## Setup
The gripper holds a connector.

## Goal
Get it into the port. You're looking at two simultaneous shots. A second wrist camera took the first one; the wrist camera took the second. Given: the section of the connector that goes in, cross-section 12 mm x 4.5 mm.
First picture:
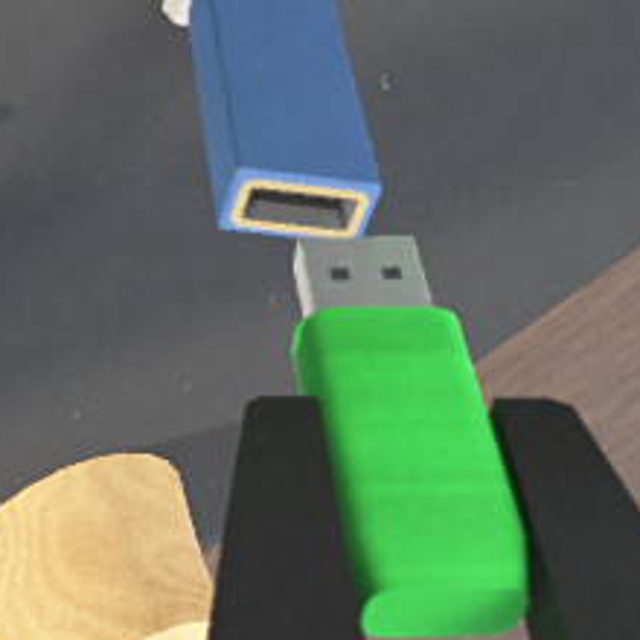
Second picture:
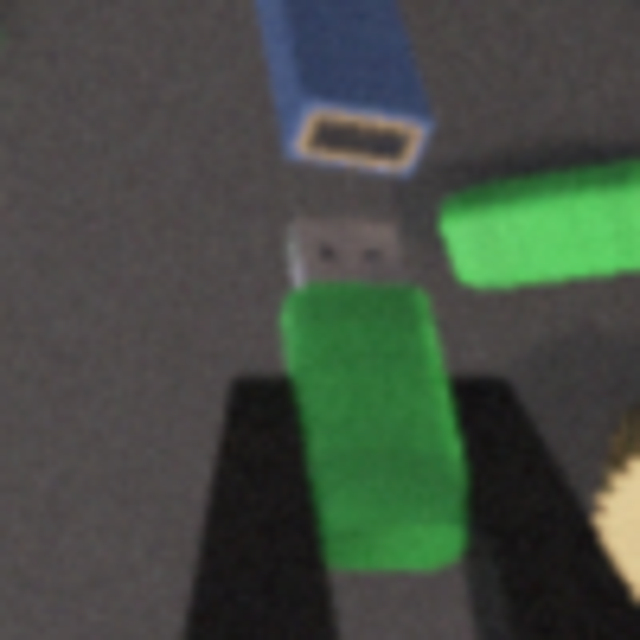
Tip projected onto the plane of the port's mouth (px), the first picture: [335, 177]
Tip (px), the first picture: [352, 250]
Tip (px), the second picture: [341, 234]
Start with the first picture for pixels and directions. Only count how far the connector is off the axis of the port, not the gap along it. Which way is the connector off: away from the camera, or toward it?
toward
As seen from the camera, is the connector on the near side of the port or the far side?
near
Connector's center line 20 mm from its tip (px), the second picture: [363, 361]
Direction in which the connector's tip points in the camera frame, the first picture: [-0.03, -0.69, 0.73]
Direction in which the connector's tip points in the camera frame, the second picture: [0.02, -0.68, 0.73]
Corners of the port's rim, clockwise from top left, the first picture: [251, 186], [360, 199], [346, 231], [239, 219]
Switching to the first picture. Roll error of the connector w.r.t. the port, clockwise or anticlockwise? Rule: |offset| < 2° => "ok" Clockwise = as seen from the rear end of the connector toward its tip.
Anticlockwise
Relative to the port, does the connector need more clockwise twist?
Yes.
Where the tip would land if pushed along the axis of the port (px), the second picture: [327, 169]
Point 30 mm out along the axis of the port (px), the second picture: [402, 320]
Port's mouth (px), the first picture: [299, 209]
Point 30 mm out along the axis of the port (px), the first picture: [341, 414]
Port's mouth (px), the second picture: [360, 140]
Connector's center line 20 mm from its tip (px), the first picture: [389, 395]
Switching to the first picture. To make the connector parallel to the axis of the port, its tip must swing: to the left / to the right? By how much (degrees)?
1° right
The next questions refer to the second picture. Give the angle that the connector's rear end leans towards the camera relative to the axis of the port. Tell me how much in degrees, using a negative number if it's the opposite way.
0
